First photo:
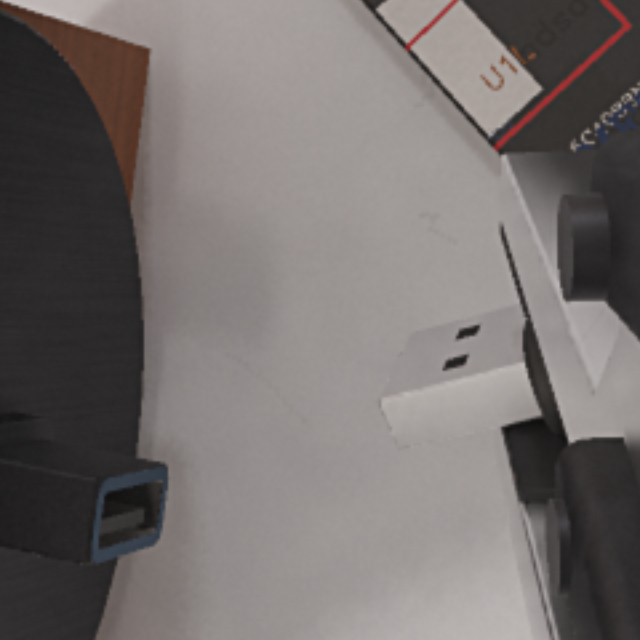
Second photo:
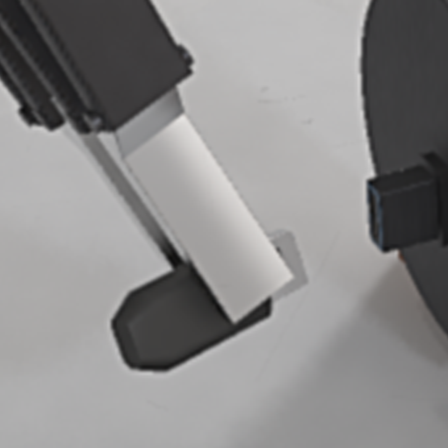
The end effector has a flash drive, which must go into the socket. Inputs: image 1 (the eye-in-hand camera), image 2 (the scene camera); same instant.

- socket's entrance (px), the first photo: [131, 513]
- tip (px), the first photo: [403, 390]
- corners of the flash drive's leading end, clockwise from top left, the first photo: [408, 332], [428, 380], [397, 452], [375, 401]
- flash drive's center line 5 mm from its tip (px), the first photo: [463, 375]
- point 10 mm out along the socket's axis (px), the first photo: [237, 535]
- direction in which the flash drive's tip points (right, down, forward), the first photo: [-0.85, 0.24, 0.47]
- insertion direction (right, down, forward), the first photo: [-0.90, -0.16, 0.40]
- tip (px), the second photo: [293, 255]
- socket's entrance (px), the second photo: [374, 217]
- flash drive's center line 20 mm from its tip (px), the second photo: [222, 293]
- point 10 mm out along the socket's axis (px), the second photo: [331, 229]
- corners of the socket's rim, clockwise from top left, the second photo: [368, 186], [377, 197], [380, 247], [371, 236]
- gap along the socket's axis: 24.1 mm
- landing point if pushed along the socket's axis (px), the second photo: [401, 225]
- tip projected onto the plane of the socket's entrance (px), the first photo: [123, 343]
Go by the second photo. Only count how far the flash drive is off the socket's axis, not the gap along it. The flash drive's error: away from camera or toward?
Toward the camera.
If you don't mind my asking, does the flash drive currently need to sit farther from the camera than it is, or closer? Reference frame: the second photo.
farther
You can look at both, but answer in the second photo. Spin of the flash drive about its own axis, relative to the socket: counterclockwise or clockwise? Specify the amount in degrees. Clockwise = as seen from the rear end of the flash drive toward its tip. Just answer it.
25° counterclockwise
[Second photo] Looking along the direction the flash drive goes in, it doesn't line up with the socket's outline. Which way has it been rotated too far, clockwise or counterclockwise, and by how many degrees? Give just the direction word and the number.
counterclockwise 25
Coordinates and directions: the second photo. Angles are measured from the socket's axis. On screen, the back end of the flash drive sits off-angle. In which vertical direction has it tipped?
Down
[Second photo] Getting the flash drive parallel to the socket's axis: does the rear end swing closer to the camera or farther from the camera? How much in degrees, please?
21° farther
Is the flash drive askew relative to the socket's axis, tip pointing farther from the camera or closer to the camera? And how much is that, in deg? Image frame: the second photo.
21° farther
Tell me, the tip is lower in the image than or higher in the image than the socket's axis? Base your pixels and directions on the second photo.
lower
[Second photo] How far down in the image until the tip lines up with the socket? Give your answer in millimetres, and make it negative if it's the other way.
-3.3
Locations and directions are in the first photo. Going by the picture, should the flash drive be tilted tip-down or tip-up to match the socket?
tip-up
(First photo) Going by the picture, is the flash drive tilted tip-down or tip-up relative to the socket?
tip-down
